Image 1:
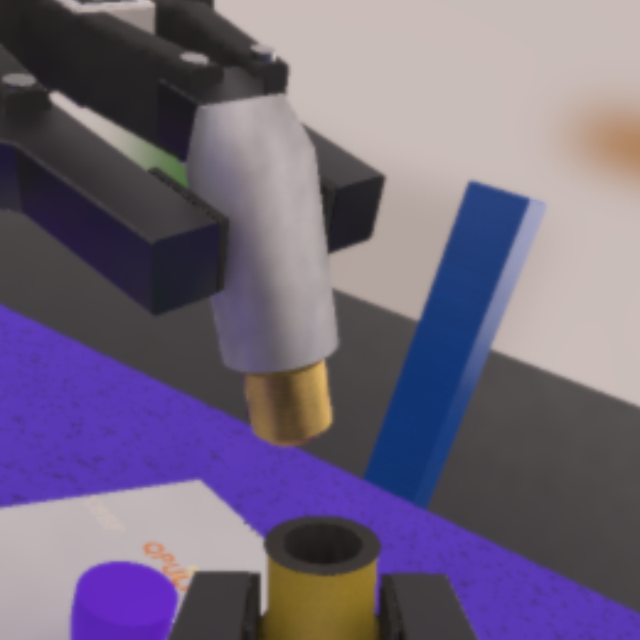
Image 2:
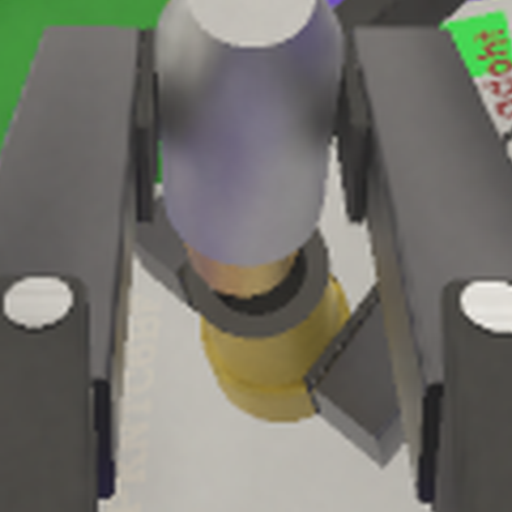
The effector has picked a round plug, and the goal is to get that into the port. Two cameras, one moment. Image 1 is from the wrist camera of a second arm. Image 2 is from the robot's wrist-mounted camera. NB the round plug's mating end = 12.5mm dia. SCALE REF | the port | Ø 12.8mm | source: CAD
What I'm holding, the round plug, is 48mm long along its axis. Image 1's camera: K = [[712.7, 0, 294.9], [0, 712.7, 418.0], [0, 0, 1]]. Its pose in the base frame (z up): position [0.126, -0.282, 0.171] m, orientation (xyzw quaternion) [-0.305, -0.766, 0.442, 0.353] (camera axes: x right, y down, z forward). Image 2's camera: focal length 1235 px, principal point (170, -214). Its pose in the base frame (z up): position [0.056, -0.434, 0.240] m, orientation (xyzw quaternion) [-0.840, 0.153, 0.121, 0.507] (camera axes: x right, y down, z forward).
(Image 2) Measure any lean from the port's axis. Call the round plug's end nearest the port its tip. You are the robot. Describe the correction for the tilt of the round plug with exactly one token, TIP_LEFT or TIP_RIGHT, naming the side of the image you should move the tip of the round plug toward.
TIP_RIGHT
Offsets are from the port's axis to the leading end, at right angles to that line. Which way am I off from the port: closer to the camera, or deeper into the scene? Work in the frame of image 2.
Closer to the camera.
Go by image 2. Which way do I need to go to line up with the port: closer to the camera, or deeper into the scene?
Deeper into the scene.
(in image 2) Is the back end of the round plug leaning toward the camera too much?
Yes
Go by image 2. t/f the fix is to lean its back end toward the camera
false
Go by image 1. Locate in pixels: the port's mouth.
(322, 543)
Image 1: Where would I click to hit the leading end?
(293, 433)
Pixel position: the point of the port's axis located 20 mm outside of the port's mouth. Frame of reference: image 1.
(325, 424)
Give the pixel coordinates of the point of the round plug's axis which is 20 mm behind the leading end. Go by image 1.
(274, 310)
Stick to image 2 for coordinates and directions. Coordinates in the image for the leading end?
(241, 249)
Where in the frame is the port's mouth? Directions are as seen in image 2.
(257, 265)
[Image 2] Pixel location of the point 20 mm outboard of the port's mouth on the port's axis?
(231, 184)
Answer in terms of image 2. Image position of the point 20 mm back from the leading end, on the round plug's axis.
(244, 158)
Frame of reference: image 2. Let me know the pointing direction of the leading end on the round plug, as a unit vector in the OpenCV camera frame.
[0.02, 0.73, 0.69]
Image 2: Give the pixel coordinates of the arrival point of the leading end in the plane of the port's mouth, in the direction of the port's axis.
(262, 315)
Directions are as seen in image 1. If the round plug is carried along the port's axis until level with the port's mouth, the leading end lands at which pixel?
(293, 528)
